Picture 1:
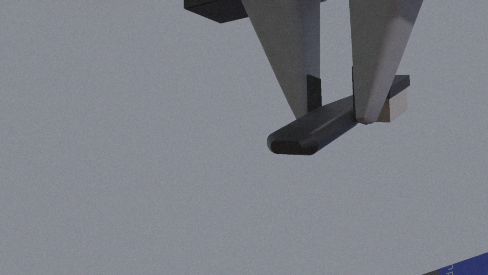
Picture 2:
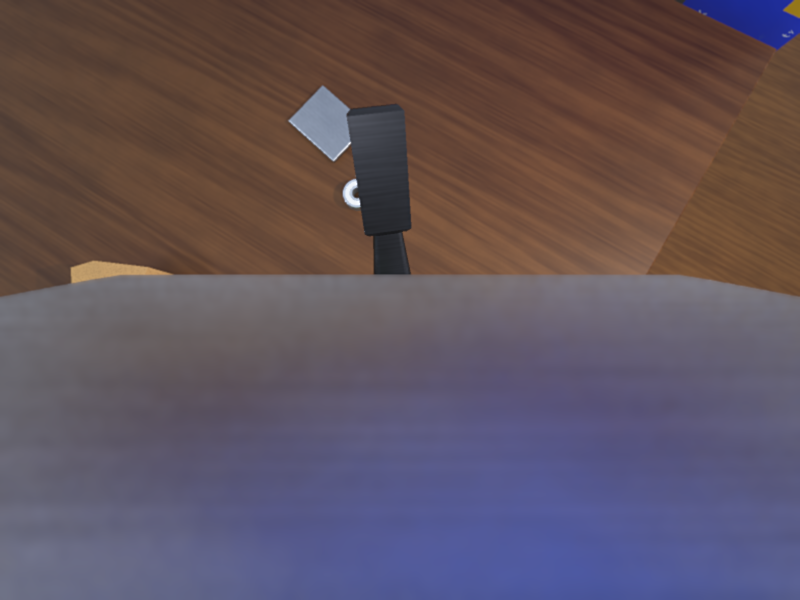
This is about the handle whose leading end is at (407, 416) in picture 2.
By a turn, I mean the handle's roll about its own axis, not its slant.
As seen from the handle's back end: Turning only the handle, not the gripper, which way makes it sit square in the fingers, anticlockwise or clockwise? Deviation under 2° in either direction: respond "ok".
clockwise
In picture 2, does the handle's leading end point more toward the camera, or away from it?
away
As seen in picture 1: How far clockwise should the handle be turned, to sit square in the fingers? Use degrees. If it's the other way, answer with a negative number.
-9
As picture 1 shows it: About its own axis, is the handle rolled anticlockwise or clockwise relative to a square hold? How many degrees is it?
clockwise, 9°
